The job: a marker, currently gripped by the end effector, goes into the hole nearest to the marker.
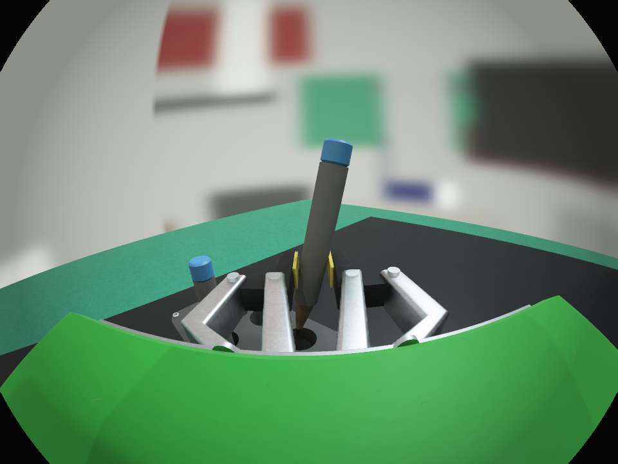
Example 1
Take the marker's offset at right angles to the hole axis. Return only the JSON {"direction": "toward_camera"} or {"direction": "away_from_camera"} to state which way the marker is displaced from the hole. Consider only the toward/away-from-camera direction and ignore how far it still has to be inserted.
{"direction": "toward_camera"}
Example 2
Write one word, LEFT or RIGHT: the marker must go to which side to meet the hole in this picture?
RIGHT
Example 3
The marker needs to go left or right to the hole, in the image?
Right
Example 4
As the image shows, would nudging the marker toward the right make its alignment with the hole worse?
No
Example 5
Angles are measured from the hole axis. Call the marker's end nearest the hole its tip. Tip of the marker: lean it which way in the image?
Right
